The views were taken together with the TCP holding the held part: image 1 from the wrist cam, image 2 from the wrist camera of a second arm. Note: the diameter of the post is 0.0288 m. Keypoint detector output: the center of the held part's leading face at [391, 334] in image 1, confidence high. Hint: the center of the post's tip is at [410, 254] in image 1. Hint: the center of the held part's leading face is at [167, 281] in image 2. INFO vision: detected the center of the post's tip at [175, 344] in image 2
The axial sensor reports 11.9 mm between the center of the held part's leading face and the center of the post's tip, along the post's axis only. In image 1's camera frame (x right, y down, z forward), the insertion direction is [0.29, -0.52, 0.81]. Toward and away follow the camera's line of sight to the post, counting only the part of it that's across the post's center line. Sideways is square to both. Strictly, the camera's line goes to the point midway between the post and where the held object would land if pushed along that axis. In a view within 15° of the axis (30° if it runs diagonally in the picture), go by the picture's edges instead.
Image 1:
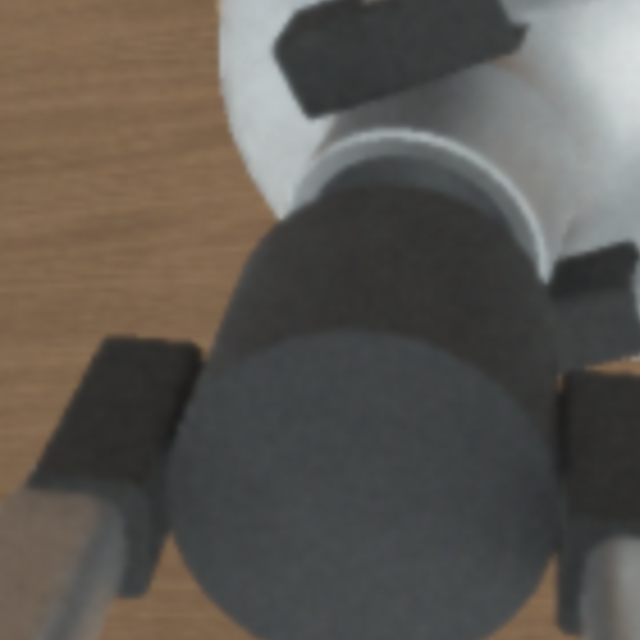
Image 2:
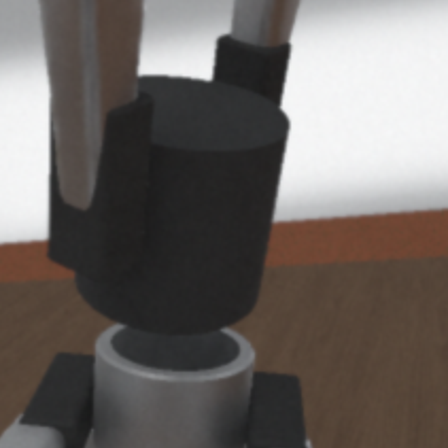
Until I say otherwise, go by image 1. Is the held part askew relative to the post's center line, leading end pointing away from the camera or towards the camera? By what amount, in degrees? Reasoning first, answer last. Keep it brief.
If it were straight, the held part would be seen about 39° from end-on
It's seen about 27° from end-on
Its back end leans 39 - 27 = 12° towards the camera, so its leading end points away from the camera
Final answer: 12° away

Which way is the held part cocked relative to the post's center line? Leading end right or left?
left

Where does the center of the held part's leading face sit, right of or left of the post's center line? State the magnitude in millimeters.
1.9 mm right
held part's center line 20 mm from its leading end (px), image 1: [373, 436]
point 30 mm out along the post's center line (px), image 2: [188, 180]
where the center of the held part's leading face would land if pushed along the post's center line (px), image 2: [163, 343]
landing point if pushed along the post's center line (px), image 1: [422, 270]
